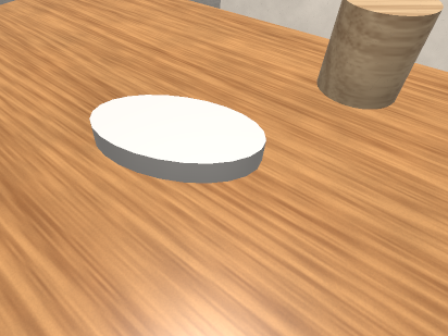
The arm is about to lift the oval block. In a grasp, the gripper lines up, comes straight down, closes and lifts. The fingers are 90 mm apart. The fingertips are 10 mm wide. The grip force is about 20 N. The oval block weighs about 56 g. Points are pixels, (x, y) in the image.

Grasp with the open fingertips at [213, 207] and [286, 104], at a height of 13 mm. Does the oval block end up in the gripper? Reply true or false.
false
